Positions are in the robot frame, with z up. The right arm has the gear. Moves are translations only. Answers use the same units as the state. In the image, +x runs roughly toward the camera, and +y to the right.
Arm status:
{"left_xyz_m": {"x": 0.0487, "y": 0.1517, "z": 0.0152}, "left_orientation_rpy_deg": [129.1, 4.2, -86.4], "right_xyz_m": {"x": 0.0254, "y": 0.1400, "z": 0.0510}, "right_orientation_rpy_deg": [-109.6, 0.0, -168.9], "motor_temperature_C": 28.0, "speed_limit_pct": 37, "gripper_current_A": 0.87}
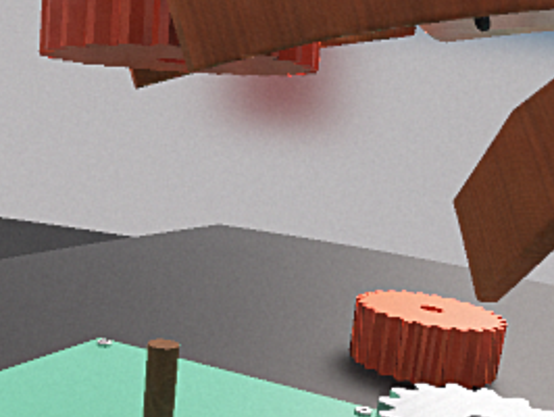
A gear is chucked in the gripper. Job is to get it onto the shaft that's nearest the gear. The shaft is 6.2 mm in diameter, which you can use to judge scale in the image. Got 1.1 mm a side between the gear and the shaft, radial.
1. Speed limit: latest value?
37%

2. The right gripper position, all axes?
{"x": 0.0254, "y": 0.1400, "z": 0.0510}

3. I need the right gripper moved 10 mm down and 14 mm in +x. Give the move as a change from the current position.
{"x": 0.0140, "y": 0.0000, "z": -0.0100}
